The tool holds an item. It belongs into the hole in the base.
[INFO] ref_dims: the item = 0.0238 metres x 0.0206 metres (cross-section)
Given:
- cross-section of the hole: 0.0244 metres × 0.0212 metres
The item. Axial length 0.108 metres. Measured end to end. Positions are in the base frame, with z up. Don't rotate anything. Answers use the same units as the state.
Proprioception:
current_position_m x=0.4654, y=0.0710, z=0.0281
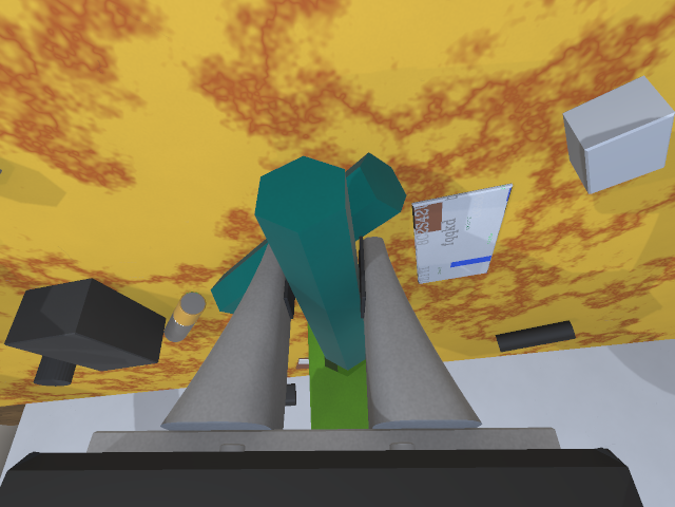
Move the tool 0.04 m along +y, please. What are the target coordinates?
x=0.4654, y=0.1110, z=0.0281
